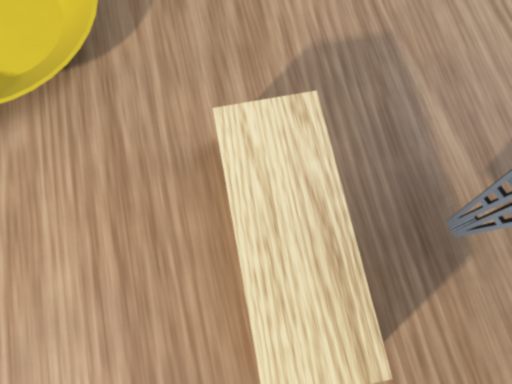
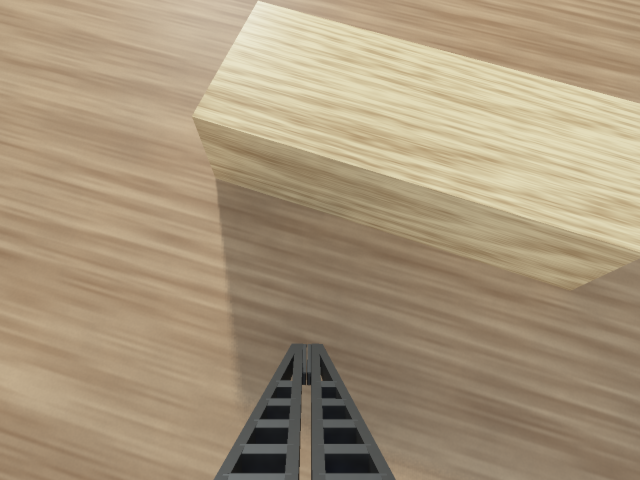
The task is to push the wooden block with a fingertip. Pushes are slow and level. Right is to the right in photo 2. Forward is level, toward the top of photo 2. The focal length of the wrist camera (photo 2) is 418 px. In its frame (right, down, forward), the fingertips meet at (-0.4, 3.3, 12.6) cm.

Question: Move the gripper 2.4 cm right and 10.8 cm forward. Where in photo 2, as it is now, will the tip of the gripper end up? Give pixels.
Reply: (370, 74)

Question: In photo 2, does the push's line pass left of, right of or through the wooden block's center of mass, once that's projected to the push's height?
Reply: Left of it

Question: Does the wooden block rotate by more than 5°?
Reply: Yes
